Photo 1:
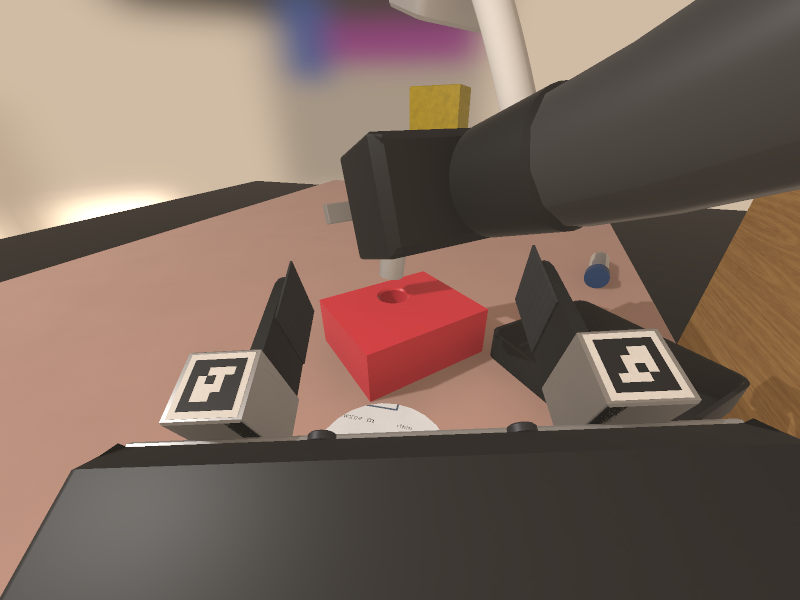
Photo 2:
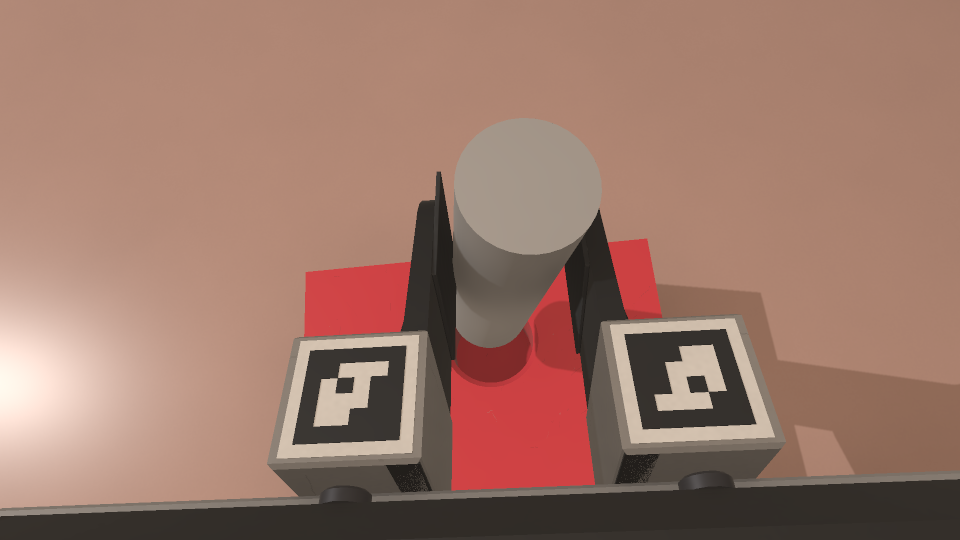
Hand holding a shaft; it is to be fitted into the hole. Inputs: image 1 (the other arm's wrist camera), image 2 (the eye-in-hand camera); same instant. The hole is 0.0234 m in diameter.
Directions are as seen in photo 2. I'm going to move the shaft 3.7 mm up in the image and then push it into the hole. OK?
Not yet. That move goes the wrong way. Swing the shaft's top 7° left and 3° up in the image, pivoting on its tip. Move the shaft 3.7 mm down in the image. Then guide it straight in.
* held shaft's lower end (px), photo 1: (391, 274)
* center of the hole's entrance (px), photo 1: (393, 295)
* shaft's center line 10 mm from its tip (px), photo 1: (392, 262)
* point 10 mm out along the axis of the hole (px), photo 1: (392, 284)
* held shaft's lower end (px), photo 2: (489, 310)
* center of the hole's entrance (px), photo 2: (490, 339)
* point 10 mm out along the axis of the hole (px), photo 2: (488, 330)
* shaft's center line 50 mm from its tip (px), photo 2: (508, 248)
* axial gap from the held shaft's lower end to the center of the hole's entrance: 16.4 mm
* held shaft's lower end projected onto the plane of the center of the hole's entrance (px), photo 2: (492, 326)
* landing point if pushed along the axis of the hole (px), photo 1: (391, 293)

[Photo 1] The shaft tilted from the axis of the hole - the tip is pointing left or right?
left

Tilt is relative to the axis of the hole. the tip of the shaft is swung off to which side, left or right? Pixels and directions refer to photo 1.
left
